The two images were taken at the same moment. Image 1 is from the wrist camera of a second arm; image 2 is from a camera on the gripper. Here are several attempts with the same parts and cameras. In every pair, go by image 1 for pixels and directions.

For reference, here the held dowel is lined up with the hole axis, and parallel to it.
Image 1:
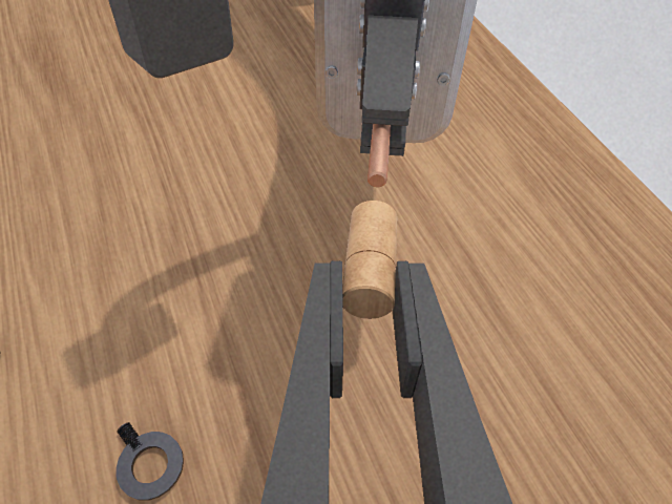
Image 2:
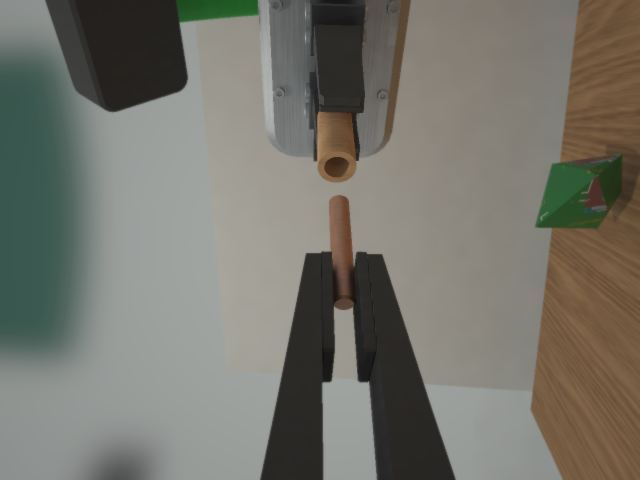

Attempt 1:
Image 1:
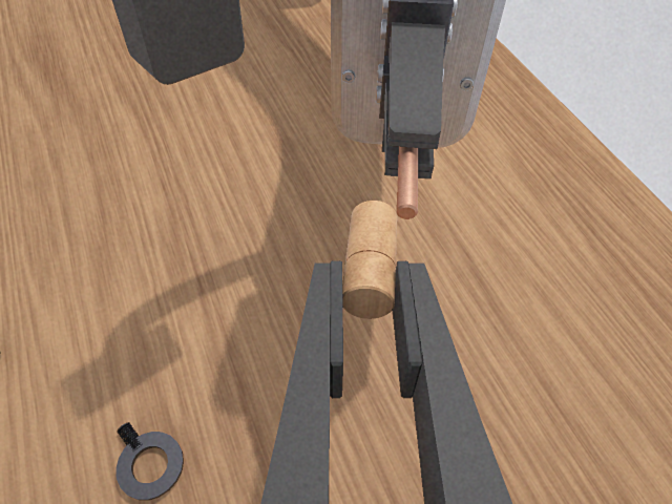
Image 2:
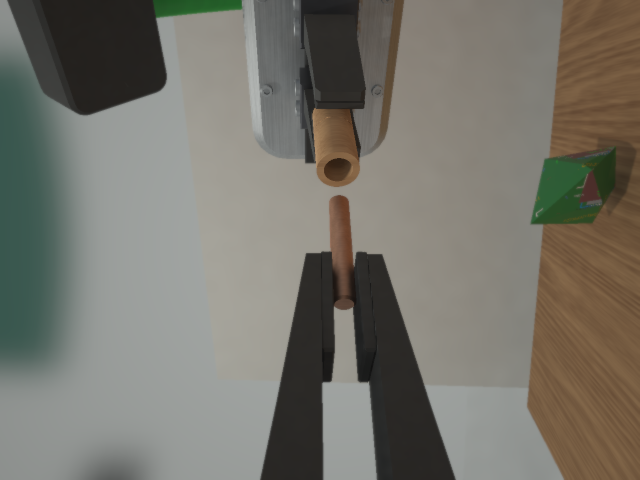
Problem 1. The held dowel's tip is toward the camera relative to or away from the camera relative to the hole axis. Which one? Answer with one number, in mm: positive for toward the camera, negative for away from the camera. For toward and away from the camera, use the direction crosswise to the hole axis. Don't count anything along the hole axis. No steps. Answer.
-1
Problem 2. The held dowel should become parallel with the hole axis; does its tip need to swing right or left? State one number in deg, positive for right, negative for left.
0
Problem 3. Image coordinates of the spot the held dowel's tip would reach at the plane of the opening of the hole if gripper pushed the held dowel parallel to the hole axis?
(406,221)

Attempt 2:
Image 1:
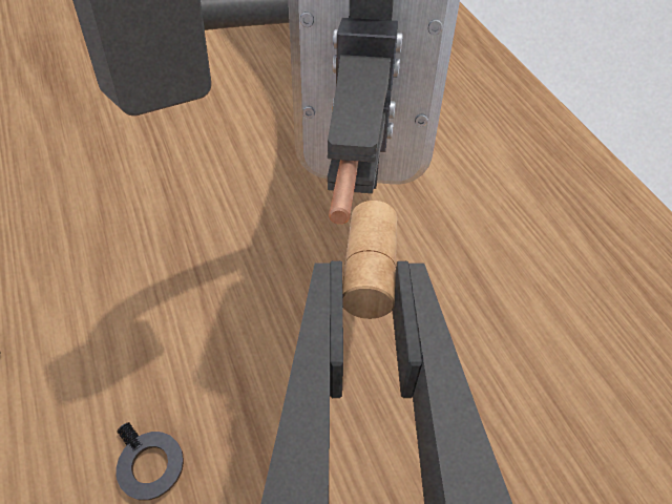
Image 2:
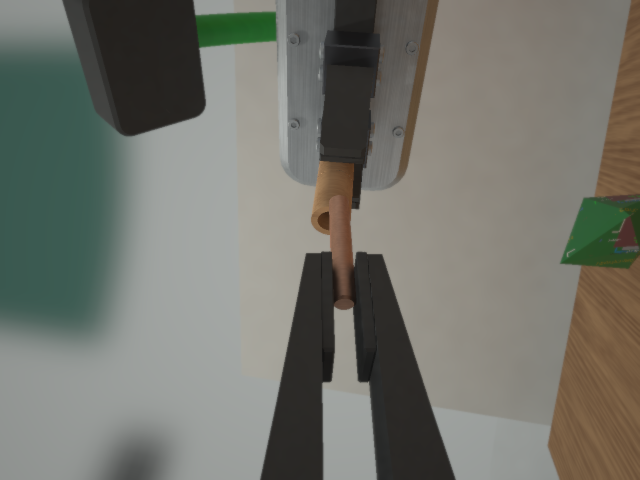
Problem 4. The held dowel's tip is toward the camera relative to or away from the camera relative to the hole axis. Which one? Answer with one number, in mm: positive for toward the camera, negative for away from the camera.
-2
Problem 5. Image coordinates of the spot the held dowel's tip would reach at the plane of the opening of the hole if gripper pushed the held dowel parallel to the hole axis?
(338,220)
